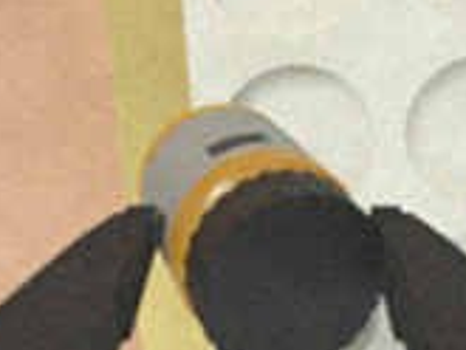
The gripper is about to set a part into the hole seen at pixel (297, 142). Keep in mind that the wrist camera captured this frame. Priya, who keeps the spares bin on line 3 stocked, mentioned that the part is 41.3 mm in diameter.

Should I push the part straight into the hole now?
Not yet. Tilt the part's rear end 20° left, pivoting on its leading end. Shift the part 21.8 mm right. Then slide it straight in.

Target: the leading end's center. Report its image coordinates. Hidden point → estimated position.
[215, 177]

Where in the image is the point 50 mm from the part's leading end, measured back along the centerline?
[285, 271]

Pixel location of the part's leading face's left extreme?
[144, 185]

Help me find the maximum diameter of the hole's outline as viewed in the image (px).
160 px

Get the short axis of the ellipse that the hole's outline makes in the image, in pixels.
150 px

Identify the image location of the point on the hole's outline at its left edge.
[217, 139]

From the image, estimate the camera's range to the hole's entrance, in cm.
22.8 cm

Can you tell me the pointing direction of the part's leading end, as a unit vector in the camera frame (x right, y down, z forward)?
[-0.34, -0.23, 0.91]

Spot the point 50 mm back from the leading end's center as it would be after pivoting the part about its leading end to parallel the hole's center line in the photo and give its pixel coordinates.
[199, 276]

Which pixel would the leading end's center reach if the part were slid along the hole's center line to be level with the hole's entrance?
[221, 144]

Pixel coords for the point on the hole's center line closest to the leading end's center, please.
[300, 175]

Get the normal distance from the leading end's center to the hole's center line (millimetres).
21.9 mm
